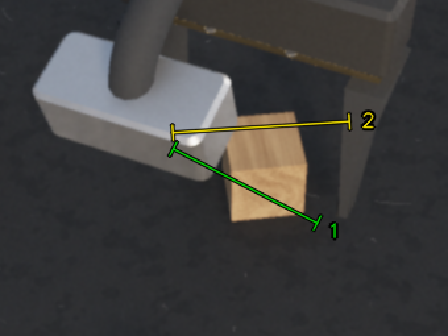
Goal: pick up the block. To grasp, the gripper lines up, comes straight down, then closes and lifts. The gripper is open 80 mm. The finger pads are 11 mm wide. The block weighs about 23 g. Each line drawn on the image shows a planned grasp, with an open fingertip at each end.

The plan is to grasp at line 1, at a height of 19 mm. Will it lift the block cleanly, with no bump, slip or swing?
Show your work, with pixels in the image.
Open fingertips: (173, 148) and (317, 223)
Way in: clear.
The fingers overlap it by 14 mm from their tips.
They meet a corner or a slope.
That's too steep for friction to hold.
Answer: No
